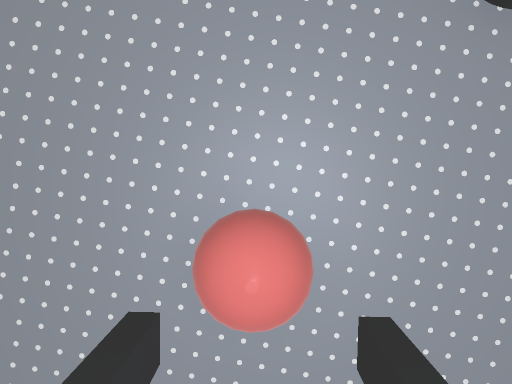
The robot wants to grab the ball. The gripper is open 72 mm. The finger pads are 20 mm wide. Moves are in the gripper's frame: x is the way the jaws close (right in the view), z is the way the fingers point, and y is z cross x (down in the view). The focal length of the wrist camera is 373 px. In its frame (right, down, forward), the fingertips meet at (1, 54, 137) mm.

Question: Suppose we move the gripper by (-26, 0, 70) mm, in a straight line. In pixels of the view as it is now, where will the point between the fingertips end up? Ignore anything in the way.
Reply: (212, 280)

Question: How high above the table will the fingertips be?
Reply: 39 mm

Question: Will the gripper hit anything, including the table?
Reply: Yes.
